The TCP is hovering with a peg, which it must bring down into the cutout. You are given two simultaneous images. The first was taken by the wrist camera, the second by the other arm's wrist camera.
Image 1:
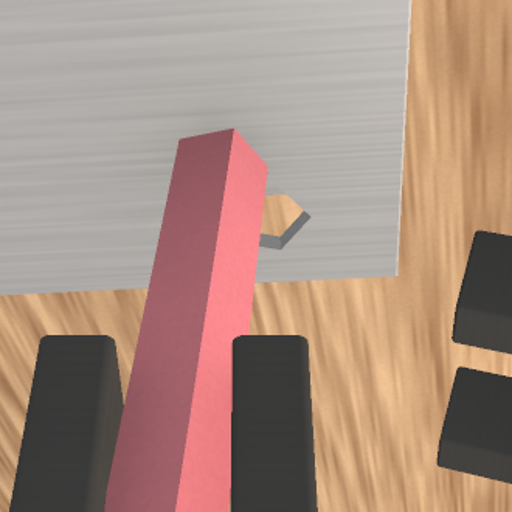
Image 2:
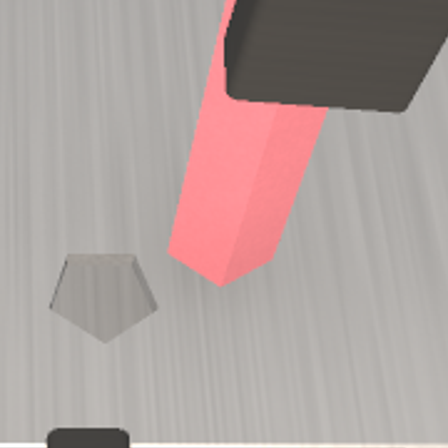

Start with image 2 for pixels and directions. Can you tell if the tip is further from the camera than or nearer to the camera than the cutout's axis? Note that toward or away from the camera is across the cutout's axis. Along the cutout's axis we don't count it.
further

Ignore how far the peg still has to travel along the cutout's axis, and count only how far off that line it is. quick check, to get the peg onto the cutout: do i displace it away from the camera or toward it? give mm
toward the camera, 10 mm
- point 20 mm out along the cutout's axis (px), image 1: (265, 307)
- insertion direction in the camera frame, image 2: [0.00, 0.44, 0.90]
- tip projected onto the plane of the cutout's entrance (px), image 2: (214, 256)
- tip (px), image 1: (219, 163)

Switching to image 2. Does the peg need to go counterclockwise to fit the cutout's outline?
Yes

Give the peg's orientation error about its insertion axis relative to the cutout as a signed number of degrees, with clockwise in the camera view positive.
4°

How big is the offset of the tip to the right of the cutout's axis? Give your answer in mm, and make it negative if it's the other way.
14
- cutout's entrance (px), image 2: (103, 293)
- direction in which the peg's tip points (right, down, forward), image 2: [0.00, 0.52, 0.86]

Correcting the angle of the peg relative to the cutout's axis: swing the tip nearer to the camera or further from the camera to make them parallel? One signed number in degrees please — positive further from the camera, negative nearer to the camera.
5

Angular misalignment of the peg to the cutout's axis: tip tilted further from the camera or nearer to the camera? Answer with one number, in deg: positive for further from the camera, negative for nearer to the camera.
-5
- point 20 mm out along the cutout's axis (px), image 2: (118, 213)
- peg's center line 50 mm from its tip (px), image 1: (176, 426)
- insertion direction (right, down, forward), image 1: [0.01, -0.73, 0.68]
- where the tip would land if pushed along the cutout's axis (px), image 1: (219, 148)
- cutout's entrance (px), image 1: (263, 219)
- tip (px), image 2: (219, 242)
